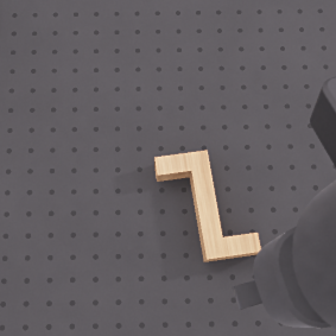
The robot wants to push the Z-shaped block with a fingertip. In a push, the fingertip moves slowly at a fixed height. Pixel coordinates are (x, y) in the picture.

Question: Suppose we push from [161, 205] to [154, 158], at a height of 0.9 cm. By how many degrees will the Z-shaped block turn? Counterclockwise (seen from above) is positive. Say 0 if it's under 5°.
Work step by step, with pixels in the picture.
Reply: In the picture, it goes mostly up.
The center of mass is at [205, 206].
The push's line passes left of the center of mass.
Pushing up, left of the center of mass, turns it clockwise.
Answer: -17
